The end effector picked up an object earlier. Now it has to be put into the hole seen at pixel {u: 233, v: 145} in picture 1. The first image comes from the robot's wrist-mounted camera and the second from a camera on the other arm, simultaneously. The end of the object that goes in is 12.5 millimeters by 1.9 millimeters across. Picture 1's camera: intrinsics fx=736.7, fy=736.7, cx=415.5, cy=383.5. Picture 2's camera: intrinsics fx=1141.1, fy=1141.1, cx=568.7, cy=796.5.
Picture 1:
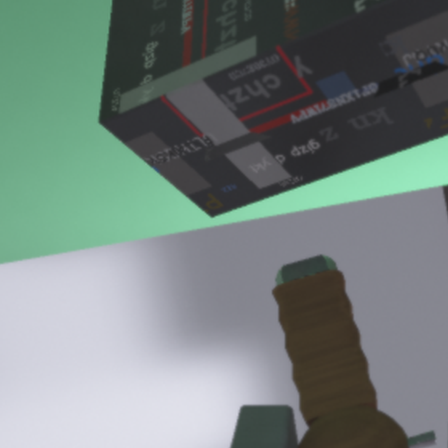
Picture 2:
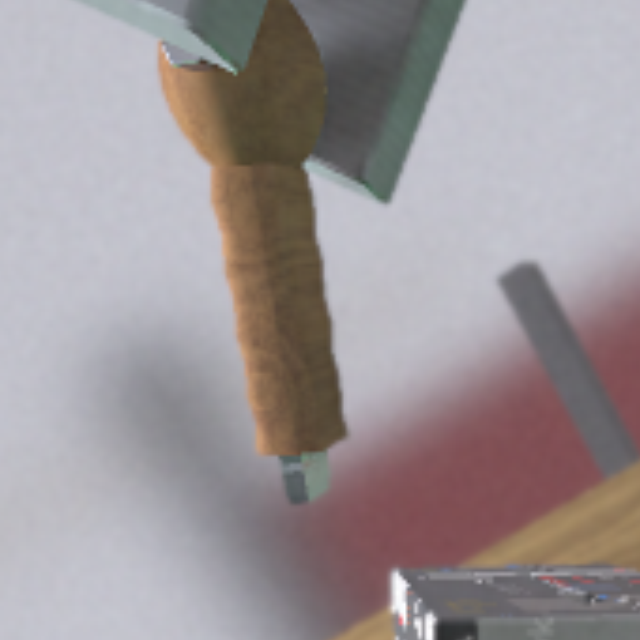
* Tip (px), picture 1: (302,262)
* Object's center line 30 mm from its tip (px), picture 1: (337,398)
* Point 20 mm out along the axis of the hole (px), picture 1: (230,242)
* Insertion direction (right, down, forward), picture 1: [-0.08, -0.92, 0.39]
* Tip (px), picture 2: (313,495)
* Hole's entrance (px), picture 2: (525,573)
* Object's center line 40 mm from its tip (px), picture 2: (248,97)
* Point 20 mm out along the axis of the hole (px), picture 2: (522,400)
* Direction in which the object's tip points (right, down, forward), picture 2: [0.07, 0.90, 0.43]
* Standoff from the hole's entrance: 9.5 mm
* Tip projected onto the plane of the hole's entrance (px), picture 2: (318,577)
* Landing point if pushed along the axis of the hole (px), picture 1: (301,222)
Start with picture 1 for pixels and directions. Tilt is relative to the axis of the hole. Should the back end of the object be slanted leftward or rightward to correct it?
It should be slanted leftward.
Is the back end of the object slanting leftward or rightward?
It slants rightward.
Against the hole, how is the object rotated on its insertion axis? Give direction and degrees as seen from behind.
Clockwise 18°
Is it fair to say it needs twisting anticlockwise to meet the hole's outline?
Yes
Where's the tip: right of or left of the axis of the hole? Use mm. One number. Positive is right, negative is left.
+12.6
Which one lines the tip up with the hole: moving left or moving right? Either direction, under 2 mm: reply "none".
Left
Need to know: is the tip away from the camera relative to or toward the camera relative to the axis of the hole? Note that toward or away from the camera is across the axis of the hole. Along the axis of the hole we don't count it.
Away
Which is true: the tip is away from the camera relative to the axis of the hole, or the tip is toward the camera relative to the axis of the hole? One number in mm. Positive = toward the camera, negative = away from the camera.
-21.5
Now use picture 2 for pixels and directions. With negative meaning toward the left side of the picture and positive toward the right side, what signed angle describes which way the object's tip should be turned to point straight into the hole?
-5°
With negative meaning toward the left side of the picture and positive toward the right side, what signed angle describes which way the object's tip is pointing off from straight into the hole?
+5°
